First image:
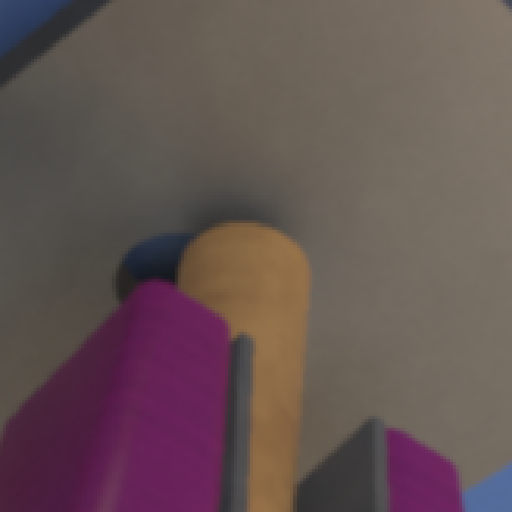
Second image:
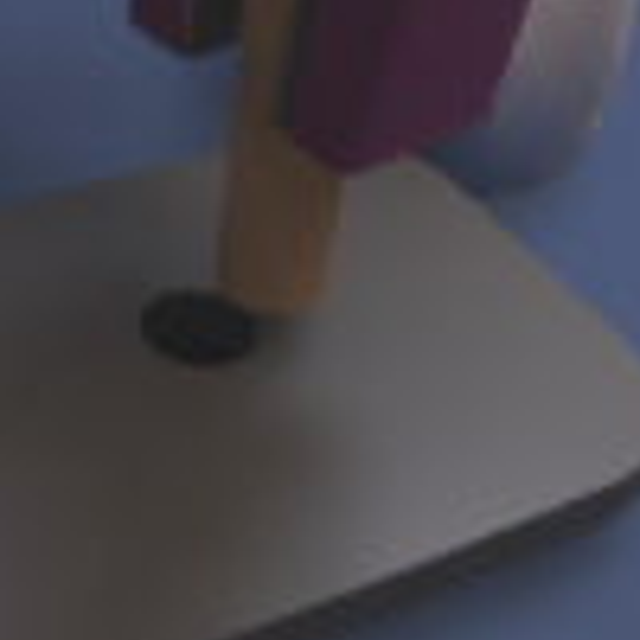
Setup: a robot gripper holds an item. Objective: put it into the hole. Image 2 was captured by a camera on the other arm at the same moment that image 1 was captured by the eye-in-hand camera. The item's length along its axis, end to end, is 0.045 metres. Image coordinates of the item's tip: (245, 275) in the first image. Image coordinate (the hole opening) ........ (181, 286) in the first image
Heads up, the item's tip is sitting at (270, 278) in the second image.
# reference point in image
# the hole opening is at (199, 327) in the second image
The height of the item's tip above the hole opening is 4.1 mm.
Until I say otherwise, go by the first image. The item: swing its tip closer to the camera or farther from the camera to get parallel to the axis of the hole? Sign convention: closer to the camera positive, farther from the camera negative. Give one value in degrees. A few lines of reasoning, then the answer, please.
Tip at (245, 275)
10 mm back along its center line: (236, 352)
If it were straight, that would be at (241, 353)
The difference has a component of 0.4 px farther from the camera
At about 9.85 px/mm, that's 0.4 / 9.85 = 0.0 mm
Its back end leans asin(0.0 / 10) = 0° that way
Answer: 0
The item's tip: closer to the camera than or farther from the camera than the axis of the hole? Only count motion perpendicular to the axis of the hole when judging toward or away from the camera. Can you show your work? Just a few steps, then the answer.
The first image: tip at (245, 275), hole at (181, 286)
The second image: tip at (270, 278), hole at (199, 327)
Let g be the gap along the axis, d the offset away from the first image's camera, and s the offset to the right in the first image
s ≈ 5.3 mm
In the first image it looks -1.3 mm out along the axis: 0.61 g + 0.79 d - 0.02 s = -1.3
In the second image it looks 5.6 mm out along the axis: 0.77 g - 0.63 d - 0.1 s = 5.6
Solving: g = 4.1 mm, d = -4.7 mm
Answer: closer
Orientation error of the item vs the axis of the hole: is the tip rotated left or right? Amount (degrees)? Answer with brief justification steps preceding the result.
Tip at (245, 275)
10 mm back along its center line: (236, 352)
If it were straight, that would be at (241, 353)
The difference has a component of 5.4 px left
At about 12.76 px/mm, that's 5.4 / 12.76 = 0.4 mm
Its back end leans asin(0.4 / 10) = 2° that way, so its tip points right
Answer: 2° right
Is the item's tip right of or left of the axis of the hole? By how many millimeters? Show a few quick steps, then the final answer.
Tip at (245, 275), hole at (181, 286)
Gap along the axis ≈ 4.1 mm
Pushed straight in, it lands at (246, 245)
Its miss has a component of 62.7 px right
Scale that way ≈ 11.89 px/mm
Offset = 62.7 / 11.89 = 5.3 mm
Answer: 5.3 mm right
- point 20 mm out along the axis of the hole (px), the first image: (167, 444)
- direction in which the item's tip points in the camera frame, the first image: [0.07, -0.55, 0.84]
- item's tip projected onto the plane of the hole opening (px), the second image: (264, 312)
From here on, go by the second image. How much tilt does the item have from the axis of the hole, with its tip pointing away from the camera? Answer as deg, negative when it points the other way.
0
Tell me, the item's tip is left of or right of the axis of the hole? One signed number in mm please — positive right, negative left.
+5.8
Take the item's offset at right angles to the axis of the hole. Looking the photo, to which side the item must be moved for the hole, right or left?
Left
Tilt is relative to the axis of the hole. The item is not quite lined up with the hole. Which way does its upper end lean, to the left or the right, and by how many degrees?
To the left, 2°
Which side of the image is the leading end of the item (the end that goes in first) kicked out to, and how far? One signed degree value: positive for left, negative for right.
-2°
